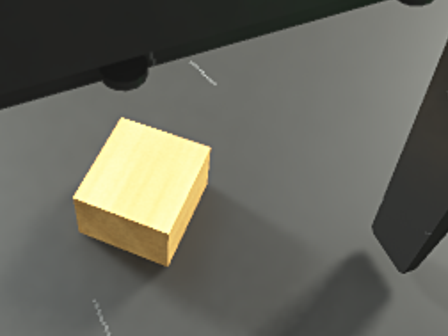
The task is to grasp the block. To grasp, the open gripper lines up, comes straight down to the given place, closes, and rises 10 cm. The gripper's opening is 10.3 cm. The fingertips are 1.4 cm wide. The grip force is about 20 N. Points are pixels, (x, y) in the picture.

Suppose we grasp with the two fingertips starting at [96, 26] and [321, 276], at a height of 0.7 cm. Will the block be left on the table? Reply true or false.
true
